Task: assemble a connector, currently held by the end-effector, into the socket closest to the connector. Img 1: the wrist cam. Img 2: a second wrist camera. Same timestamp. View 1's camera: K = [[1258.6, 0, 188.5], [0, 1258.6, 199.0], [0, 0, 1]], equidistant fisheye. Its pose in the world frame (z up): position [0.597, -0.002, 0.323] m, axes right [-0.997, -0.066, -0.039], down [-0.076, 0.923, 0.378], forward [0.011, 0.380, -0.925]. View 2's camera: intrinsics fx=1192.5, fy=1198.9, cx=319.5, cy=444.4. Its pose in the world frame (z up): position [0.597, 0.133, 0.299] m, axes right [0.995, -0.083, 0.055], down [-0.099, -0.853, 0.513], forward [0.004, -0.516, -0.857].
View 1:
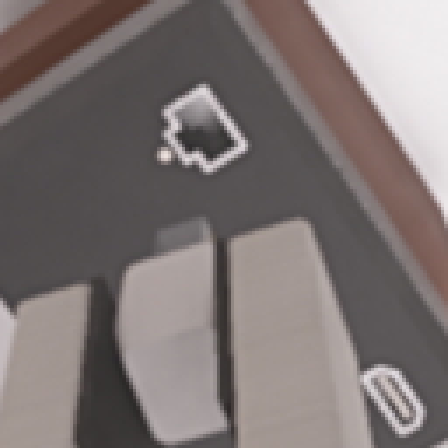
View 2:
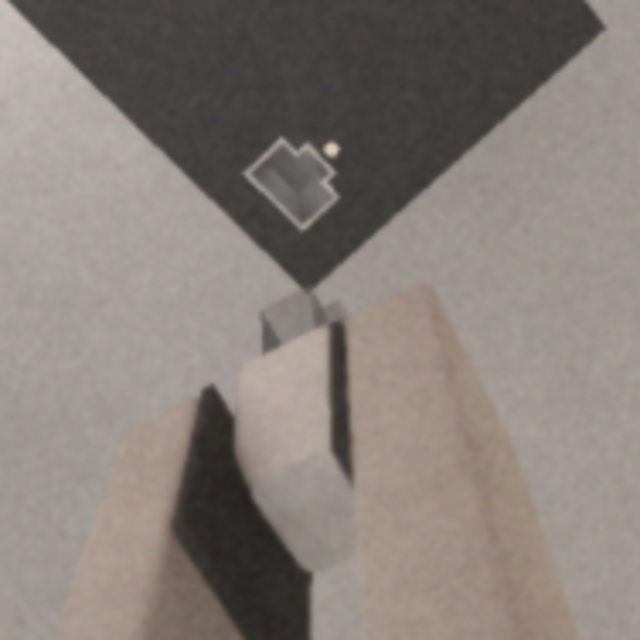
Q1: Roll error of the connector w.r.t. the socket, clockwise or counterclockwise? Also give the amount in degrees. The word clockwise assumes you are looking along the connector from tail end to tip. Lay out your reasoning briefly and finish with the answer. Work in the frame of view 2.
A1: Across its tip, its midline runs from (276, 350) to (340, 318)
Matched to the socket, that would run from (281, 357) to (335, 311)
So it's rolled about 15° clockwise
Answer: 15° clockwise
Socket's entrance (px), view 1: (205, 128)
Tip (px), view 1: (195, 261)
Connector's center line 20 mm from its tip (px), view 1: (190, 324)
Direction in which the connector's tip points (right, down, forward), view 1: [0.03, -0.34, 0.94]
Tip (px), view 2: (308, 334)
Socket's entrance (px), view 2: (292, 185)
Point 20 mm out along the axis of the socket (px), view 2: (297, 230)
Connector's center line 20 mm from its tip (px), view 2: (317, 423)
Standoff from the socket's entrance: 54.7 mm
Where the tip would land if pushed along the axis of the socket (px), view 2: (292, 185)
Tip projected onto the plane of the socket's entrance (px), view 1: (206, 128)
